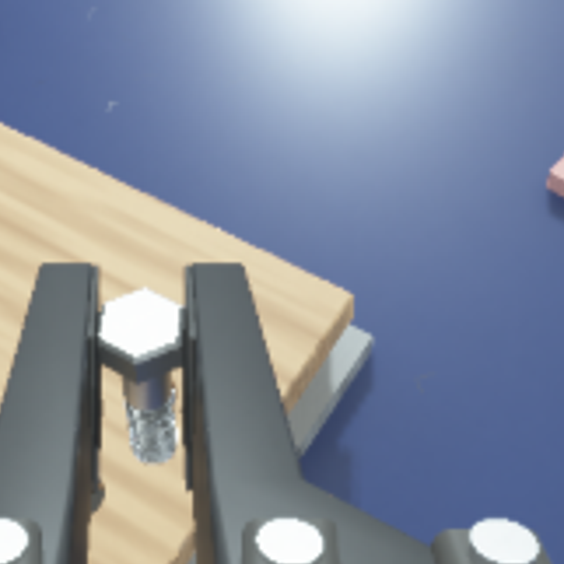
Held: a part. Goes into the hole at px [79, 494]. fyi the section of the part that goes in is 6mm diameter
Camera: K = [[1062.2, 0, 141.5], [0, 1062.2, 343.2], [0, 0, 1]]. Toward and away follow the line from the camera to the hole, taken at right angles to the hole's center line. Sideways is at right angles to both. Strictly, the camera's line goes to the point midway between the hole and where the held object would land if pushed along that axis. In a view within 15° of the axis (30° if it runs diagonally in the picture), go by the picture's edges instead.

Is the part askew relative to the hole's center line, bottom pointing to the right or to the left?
Left
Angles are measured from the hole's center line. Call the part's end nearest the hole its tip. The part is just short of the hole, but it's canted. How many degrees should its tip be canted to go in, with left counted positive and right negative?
-9.2°
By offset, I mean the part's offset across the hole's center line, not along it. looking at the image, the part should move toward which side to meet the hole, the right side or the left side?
the left side
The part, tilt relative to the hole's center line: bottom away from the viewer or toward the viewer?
Toward
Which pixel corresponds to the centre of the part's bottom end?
(154, 446)
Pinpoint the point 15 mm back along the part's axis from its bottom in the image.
(146, 375)
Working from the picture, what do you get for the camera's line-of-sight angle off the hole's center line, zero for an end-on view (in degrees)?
23.9
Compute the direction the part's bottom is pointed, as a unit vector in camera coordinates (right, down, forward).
[0.07, 0.63, 0.78]
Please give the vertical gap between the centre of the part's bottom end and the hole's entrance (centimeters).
1.32
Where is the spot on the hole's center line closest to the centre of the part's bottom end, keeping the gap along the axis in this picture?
(58, 458)
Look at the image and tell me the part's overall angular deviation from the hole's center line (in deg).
11.7
